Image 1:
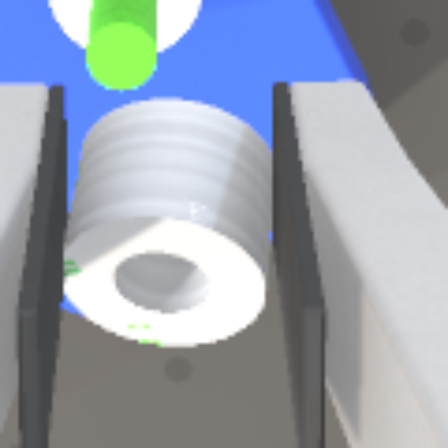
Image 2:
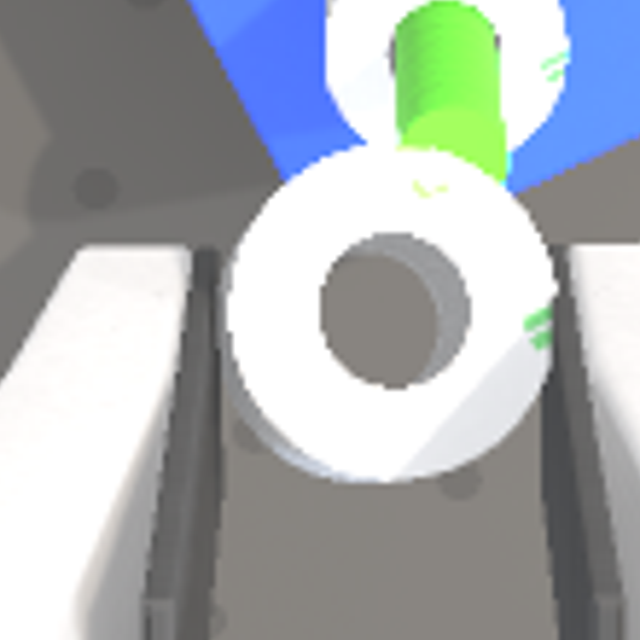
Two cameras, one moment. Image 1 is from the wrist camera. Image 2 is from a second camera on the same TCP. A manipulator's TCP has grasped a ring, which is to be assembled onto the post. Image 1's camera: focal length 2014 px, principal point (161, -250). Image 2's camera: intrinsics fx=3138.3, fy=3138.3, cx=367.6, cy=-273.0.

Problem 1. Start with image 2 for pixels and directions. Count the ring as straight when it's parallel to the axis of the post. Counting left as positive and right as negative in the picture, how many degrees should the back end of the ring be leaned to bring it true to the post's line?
8°

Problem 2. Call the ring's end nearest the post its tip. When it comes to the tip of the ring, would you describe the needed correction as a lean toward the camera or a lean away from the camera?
Toward

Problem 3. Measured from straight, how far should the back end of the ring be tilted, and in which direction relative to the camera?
26°, away from the camera

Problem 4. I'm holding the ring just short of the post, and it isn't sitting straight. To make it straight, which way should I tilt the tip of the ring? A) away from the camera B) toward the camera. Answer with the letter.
B

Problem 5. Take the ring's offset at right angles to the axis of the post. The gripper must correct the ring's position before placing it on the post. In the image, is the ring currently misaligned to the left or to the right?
To the left

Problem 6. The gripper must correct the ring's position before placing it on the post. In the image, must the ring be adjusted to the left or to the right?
To the right
